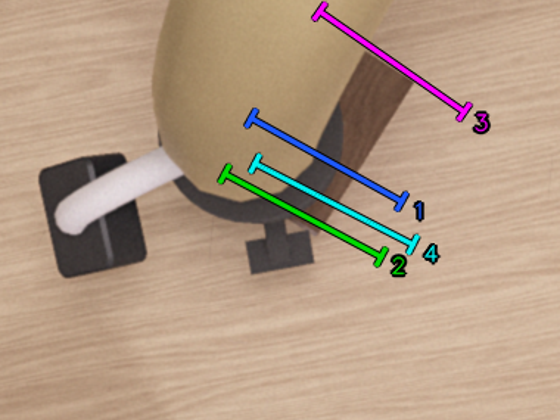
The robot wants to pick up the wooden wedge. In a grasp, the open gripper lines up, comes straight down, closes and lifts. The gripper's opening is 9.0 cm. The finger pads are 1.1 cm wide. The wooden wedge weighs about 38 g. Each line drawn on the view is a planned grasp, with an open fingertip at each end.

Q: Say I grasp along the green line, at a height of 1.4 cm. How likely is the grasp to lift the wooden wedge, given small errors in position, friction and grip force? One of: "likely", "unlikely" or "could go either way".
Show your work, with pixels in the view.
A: Open fingertips: [224, 173] and [381, 256]
Way in: clear.
The fingers overlap it by 2.3 cm from their tips.
Width at the pads: 3.2 cm
Once gripped, the pads press on it head-on.
Weight: about 38 g
Center of mass: [324, 163], 3.1 cm horizontally from the middle of where it's gripped
The pads can hold that.
Answer: likely
